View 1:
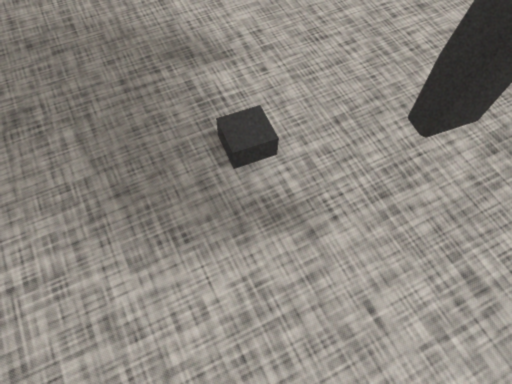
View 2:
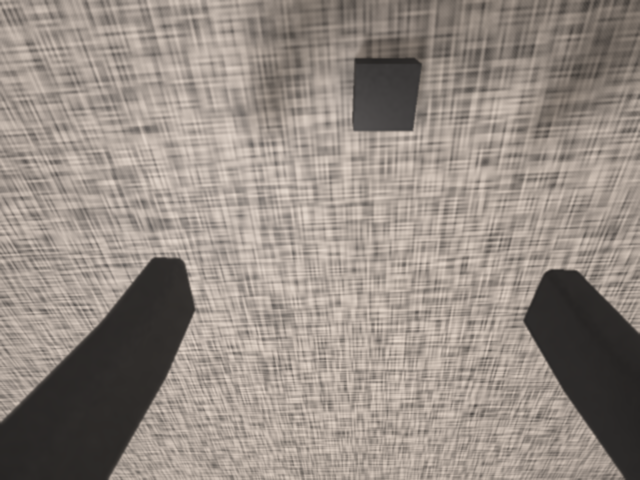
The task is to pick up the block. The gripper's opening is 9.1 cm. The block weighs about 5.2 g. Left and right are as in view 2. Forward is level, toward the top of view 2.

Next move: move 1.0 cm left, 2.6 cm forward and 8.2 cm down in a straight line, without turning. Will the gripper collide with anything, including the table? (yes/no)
yes
